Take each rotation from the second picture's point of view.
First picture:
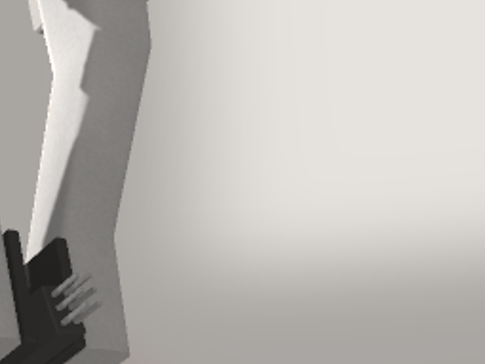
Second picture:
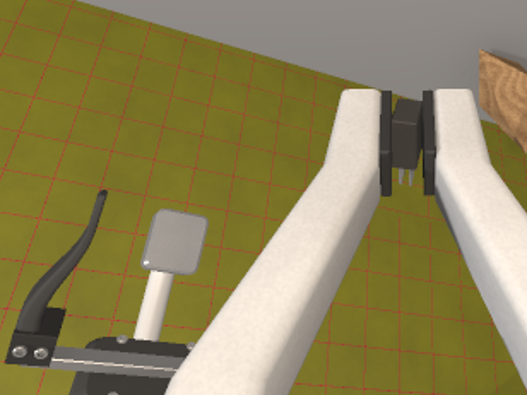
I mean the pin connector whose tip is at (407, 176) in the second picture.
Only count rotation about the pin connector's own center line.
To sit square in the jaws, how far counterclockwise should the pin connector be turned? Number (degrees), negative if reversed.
10
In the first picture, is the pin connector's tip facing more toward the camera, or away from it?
Toward
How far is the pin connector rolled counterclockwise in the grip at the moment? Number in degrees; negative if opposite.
-10
